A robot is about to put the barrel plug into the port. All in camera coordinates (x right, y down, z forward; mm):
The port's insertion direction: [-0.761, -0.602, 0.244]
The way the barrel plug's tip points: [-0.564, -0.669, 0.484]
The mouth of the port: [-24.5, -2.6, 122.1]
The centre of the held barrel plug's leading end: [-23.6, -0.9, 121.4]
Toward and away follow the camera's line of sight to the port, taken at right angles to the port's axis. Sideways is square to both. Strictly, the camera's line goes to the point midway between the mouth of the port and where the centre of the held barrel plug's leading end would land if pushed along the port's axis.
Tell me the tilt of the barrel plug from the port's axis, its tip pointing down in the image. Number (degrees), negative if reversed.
-12
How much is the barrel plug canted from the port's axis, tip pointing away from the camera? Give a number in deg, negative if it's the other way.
14
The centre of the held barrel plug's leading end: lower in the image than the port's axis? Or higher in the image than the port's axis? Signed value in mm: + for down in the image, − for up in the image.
1
